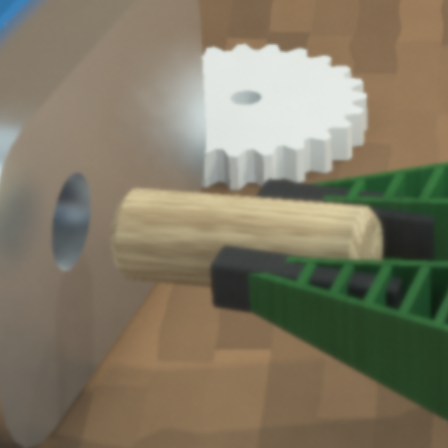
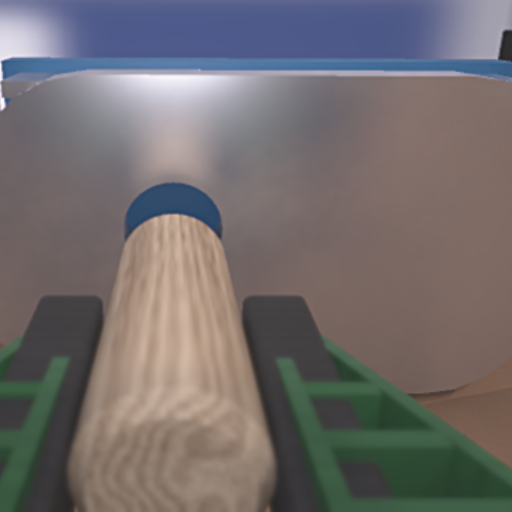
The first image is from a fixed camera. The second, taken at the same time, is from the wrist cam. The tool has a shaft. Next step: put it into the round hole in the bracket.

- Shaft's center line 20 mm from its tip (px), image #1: (232, 242)
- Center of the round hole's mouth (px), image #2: (173, 229)
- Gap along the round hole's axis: 10.2 mm
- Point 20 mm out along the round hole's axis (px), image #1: (178, 236)
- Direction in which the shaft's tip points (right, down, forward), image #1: [-0.95, -0.08, 0.29]
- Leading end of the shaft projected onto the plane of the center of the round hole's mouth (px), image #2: (173, 234)
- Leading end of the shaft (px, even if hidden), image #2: (173, 260)
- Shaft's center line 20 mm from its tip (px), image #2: (172, 324)
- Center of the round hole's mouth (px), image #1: (71, 221)
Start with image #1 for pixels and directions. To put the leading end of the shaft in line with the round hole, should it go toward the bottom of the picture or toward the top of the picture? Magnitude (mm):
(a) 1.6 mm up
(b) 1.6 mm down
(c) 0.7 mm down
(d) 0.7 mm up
d
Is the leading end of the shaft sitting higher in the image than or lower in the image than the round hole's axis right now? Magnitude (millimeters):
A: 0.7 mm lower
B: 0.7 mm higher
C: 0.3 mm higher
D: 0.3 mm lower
A
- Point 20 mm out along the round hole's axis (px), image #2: (172, 286)
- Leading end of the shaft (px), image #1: (125, 233)
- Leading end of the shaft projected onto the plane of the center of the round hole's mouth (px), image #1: (72, 225)
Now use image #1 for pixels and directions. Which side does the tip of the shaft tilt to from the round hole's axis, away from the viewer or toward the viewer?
Away
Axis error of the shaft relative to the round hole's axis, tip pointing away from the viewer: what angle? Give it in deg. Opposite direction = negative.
2
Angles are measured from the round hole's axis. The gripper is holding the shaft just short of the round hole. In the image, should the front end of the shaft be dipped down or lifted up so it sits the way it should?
up
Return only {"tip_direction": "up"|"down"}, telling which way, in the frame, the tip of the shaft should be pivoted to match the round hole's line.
{"tip_direction": "up"}
